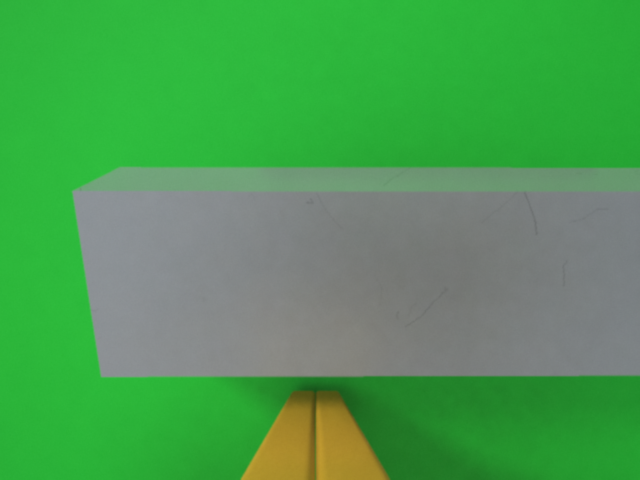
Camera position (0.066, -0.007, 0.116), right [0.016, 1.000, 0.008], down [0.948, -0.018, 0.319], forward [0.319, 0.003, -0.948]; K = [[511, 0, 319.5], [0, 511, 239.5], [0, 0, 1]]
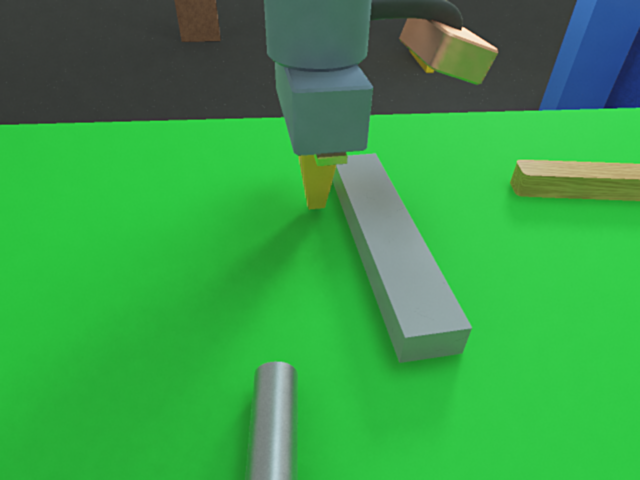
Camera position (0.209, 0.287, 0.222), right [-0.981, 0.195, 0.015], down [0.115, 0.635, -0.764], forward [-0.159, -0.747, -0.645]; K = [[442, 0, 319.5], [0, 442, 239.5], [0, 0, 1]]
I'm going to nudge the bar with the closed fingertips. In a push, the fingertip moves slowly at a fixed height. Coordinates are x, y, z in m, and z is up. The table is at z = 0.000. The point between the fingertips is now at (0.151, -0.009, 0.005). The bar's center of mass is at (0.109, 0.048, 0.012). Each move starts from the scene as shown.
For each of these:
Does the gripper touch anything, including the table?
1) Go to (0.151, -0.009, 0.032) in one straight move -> No.
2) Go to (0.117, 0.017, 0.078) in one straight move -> No.
